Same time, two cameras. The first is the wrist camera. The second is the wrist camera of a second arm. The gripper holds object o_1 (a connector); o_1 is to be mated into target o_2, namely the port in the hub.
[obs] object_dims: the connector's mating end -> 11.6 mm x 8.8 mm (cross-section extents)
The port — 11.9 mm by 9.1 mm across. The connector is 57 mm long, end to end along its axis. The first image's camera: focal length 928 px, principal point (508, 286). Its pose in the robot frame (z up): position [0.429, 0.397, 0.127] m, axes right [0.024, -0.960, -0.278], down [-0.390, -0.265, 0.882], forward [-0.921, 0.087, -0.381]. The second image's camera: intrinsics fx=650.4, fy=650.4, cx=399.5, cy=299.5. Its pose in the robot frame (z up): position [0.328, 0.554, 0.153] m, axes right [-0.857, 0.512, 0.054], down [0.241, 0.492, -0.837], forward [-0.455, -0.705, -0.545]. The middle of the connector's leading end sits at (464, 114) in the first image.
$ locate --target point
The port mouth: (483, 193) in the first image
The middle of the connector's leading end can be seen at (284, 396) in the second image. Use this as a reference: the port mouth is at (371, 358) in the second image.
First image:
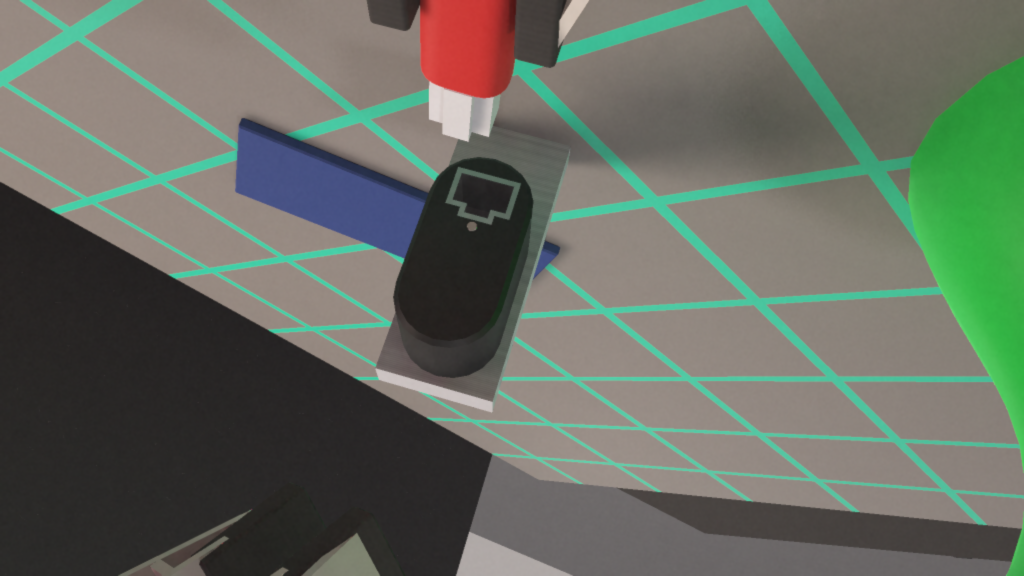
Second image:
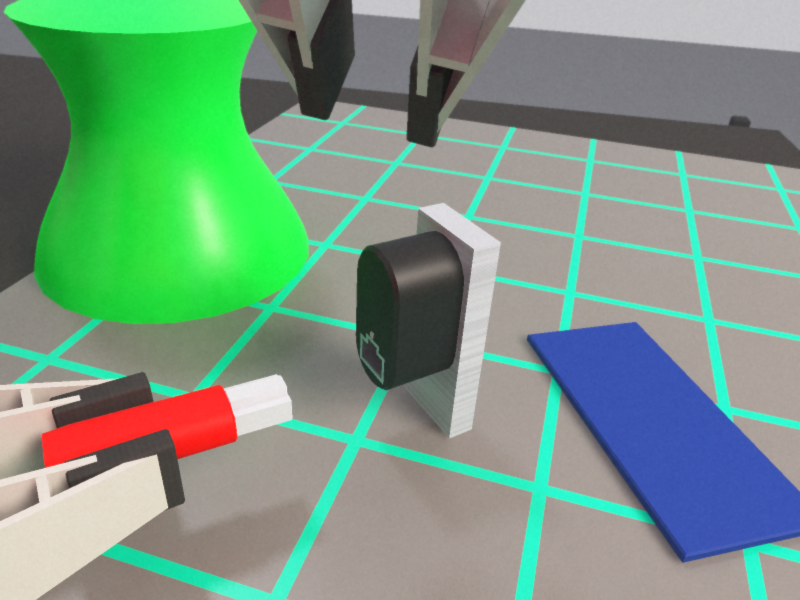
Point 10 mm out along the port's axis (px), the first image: (483, 169)
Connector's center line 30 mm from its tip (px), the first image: (471, 10)
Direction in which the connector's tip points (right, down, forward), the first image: [-0.08, 0.37, 0.92]
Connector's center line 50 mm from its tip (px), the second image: (81, 454)
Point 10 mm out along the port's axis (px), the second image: (341, 368)
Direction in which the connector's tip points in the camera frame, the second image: [0.89, -0.21, 0.41]
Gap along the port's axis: 29 mm
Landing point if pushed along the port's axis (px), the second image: (378, 365)
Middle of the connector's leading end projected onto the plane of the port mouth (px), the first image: (466, 188)
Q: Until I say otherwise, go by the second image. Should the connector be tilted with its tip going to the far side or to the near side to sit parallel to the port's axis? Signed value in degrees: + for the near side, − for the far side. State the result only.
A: -3
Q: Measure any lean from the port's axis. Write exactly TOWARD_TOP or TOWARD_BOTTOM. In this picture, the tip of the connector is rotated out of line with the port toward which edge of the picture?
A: TOWARD_BOTTOM
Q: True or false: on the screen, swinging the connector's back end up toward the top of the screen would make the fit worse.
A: True
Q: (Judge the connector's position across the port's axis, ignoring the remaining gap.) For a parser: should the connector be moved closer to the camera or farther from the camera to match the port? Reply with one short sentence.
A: It should be moved farther from the camera.
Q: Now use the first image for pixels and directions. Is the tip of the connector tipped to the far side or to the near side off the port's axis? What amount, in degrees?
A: Far side, 1°
